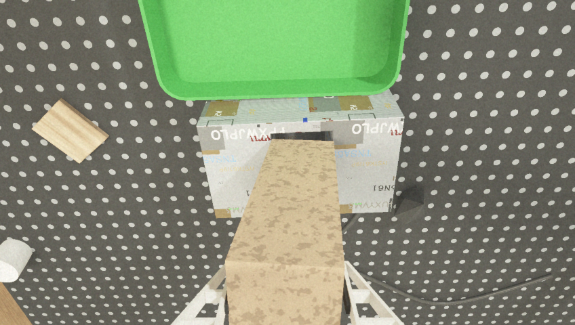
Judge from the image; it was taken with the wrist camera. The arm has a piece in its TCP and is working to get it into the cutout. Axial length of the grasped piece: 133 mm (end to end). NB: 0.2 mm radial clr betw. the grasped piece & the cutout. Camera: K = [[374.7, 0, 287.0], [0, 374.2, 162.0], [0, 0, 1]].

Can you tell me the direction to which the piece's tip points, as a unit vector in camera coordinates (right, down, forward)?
[0.09, -0.38, 0.92]

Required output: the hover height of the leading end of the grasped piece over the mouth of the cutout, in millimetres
9.4

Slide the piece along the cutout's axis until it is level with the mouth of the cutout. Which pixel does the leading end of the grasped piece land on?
[301, 160]

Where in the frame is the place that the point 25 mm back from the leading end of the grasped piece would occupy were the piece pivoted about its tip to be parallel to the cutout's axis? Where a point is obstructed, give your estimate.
[303, 191]

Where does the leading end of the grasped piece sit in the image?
[302, 168]

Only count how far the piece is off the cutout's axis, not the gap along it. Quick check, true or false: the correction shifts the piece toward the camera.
True

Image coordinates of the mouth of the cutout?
[301, 158]

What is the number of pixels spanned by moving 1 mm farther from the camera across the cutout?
1.2

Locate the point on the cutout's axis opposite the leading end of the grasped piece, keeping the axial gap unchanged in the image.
[302, 166]

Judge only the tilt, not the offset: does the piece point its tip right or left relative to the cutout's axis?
Right

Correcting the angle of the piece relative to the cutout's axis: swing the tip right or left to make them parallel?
Left

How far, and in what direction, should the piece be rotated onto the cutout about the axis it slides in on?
3 degrees counterclockwise

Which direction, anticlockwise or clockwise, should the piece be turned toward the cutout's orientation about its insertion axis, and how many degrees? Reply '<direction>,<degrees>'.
anticlockwise,3

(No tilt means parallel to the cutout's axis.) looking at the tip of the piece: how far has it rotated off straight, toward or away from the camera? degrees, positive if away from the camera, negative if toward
+13°

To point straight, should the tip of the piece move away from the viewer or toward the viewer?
toward

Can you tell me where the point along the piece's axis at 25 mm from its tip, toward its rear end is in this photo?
[300, 183]

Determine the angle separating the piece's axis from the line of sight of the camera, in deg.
23

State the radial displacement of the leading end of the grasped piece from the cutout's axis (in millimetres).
1.7
